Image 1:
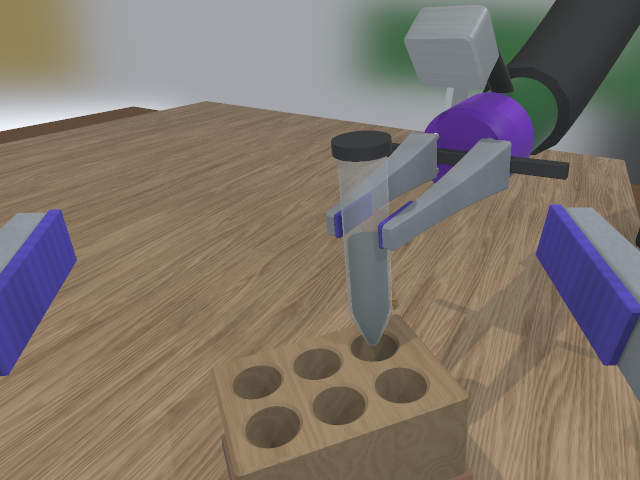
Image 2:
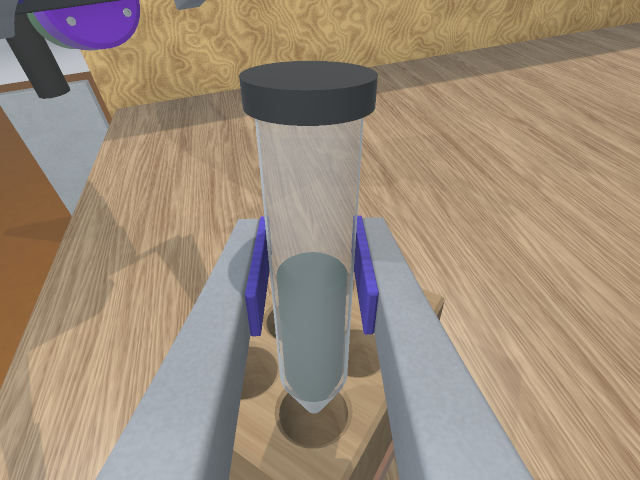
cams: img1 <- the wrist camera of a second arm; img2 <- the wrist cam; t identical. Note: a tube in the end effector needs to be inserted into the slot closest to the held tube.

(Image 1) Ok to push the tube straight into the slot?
Yes. It's lined up and straight, so push it straight in.

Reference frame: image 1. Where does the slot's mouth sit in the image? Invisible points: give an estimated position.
[373, 344]

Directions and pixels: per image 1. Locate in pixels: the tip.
[372, 342]

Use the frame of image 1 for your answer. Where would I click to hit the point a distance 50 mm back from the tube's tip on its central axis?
[367, 260]

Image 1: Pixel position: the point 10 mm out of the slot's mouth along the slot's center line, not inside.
[372, 329]

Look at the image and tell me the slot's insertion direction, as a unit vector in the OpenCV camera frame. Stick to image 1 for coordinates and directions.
[0.09, 0.89, 0.45]

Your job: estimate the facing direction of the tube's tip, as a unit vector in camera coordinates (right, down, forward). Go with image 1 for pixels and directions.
[0.09, 0.89, 0.45]

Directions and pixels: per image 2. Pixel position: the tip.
[314, 406]

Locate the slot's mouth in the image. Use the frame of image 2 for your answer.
[313, 409]

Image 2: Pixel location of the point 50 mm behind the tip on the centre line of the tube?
[312, 303]

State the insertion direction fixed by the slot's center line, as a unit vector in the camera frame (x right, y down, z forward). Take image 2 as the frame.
[0.00, 0.82, 0.57]

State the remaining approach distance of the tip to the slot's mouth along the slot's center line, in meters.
0.001 m

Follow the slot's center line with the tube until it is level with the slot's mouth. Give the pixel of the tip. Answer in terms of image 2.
[314, 408]

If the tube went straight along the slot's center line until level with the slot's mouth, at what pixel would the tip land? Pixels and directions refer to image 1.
[372, 344]
